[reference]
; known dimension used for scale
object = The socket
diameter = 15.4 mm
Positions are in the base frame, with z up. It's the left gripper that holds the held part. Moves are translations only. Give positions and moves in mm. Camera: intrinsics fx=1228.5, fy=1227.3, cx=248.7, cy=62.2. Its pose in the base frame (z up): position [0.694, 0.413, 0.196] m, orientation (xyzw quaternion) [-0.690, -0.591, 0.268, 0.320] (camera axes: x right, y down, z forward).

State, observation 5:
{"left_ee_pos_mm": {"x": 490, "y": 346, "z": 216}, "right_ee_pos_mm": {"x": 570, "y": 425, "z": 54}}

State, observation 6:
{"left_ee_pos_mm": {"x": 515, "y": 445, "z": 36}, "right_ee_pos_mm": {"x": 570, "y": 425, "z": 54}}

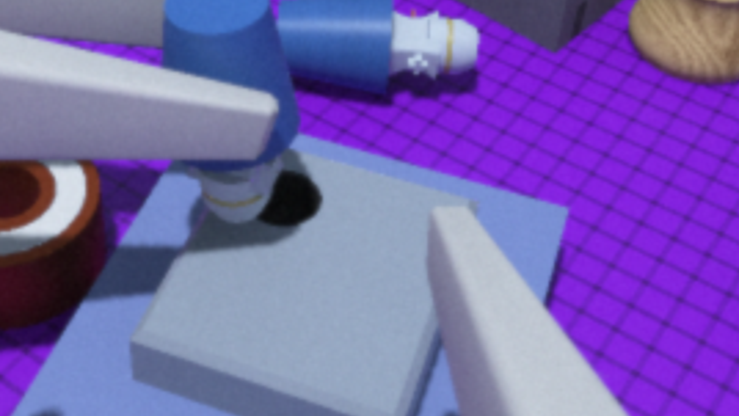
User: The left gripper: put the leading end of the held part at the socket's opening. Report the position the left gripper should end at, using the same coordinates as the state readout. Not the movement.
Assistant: {"x": 514, "y": 455, "z": 35}
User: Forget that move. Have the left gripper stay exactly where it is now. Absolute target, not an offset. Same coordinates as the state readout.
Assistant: {"x": 515, "y": 445, "z": 36}
